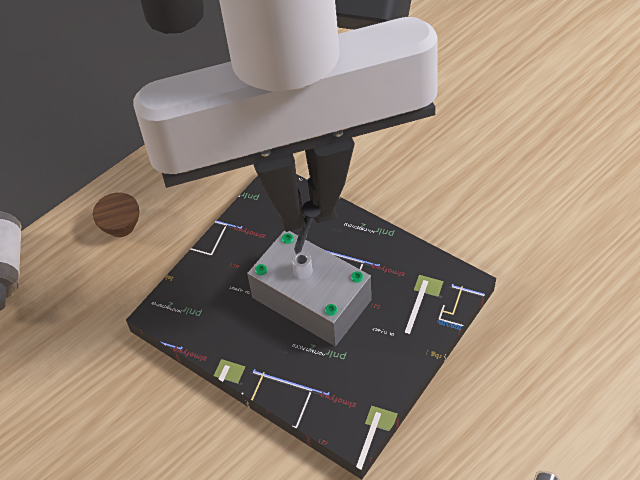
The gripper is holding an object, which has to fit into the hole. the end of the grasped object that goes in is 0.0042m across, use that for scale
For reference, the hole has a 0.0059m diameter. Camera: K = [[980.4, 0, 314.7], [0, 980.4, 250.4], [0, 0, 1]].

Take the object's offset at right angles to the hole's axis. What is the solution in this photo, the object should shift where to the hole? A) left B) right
B
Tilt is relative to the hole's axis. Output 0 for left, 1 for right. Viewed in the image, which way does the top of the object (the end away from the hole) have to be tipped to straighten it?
0
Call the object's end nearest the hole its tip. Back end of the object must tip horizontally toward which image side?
Left
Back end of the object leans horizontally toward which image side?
Right
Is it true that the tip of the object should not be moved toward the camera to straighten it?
No
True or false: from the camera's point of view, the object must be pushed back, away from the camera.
False
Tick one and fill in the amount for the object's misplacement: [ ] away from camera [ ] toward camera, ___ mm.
Away from camera, 1.9 mm
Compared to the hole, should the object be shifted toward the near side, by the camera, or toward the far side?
Toward the near side, 1.9 mm.
